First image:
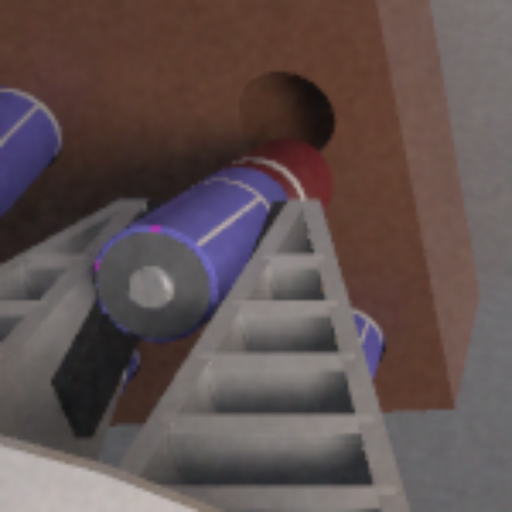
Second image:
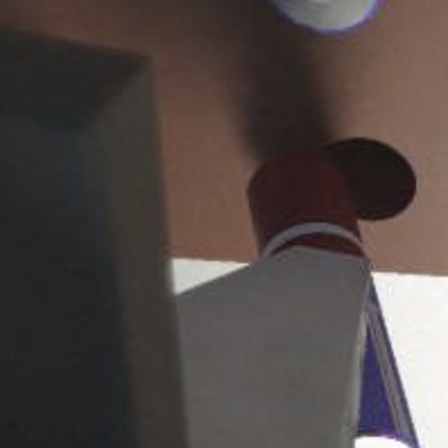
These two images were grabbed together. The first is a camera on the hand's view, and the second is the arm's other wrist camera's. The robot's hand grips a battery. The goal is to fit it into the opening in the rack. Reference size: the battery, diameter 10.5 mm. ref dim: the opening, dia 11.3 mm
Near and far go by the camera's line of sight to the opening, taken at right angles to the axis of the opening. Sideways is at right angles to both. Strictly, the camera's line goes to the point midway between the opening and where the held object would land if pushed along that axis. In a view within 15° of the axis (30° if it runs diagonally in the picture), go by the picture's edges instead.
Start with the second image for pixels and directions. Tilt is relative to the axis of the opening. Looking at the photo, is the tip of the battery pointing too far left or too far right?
It's pointing too far left.

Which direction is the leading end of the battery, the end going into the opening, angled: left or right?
left

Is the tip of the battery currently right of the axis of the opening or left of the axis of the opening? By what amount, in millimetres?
7 mm left

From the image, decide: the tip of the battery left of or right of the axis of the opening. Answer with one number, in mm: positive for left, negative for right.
+7
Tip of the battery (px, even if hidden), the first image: (289, 181)
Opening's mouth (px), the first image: (287, 115)
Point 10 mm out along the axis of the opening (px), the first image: (264, 154)
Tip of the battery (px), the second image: (297, 190)
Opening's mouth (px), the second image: (365, 180)
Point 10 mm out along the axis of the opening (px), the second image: (353, 229)
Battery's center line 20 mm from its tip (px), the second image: (324, 304)
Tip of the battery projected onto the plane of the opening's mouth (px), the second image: (303, 173)
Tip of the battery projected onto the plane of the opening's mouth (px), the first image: (297, 166)

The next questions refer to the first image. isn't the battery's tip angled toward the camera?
no

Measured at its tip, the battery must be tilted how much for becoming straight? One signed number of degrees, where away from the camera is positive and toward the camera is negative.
-15°
